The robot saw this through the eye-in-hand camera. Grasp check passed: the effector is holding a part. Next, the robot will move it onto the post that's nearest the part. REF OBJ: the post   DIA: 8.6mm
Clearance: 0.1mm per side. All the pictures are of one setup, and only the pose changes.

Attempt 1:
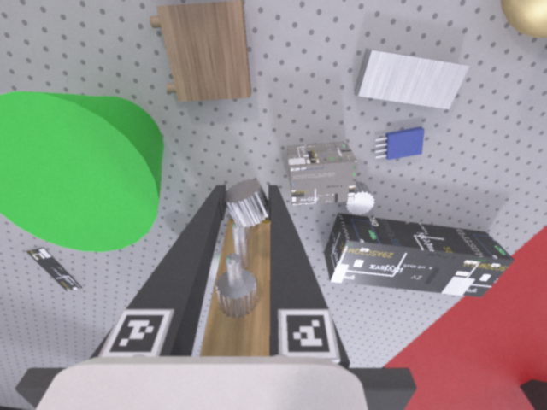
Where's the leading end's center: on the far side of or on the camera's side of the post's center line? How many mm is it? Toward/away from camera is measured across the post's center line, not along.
Camera's side, 5 mm
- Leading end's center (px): (252, 214)
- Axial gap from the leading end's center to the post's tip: 9 mm

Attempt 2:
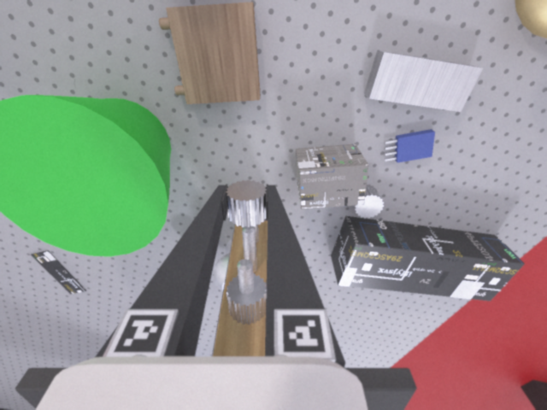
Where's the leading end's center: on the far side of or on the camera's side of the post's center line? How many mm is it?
0 mm
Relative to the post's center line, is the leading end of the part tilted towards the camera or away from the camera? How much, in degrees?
0°
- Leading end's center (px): (247, 215)
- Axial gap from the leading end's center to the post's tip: 10 mm

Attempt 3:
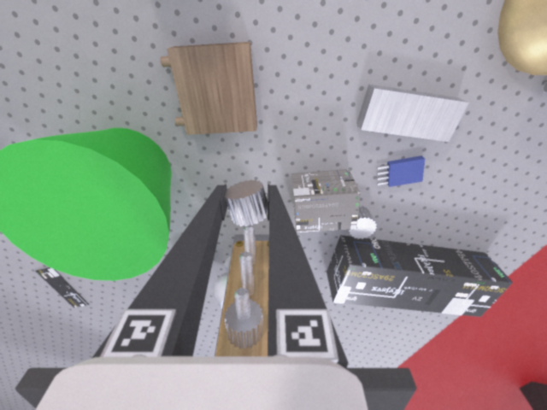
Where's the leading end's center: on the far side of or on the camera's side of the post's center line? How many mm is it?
Far side, 2 mm
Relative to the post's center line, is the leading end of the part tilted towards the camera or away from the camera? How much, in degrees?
Towards, 6°
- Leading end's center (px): (251, 214)
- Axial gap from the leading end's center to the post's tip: 31 mm

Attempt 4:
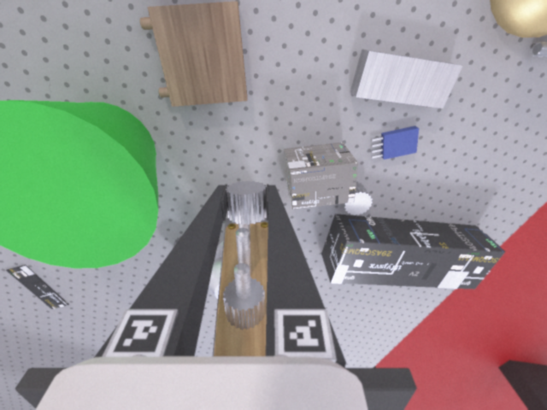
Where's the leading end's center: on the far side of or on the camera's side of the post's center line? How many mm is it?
Far side, 1 mm
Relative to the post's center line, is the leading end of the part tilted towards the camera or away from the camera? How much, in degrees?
Towards, 11°
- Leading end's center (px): (248, 215)
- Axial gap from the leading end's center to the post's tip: 11 mm

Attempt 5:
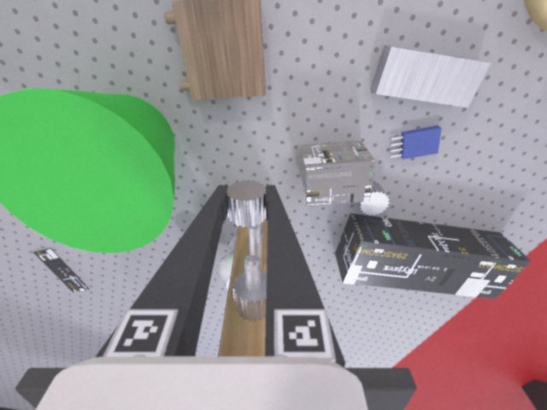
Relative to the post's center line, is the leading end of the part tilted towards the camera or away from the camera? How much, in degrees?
0°
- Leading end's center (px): (247, 215)
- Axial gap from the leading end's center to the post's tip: 7 mm

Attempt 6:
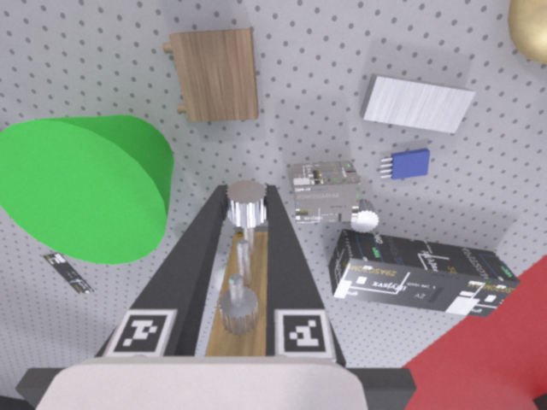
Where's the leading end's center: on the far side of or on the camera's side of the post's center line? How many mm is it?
Camera's side, 1 mm
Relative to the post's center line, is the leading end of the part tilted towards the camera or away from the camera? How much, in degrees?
Away, 6°
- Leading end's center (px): (247, 214)
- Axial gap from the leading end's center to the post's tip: 23 mm

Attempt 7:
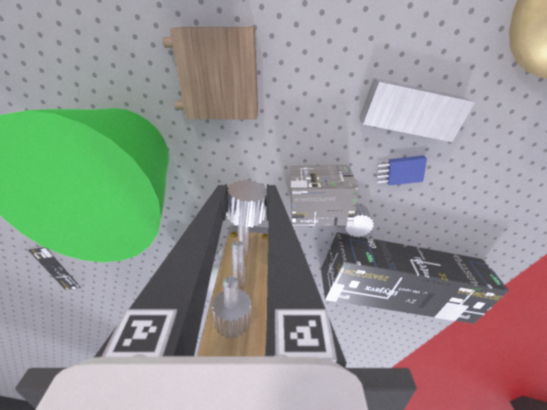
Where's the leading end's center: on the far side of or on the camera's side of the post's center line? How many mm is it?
Far side, 1 mm
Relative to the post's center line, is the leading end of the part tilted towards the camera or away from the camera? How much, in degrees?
Away, 1°
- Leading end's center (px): (245, 214)
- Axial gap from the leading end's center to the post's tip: 22 mm
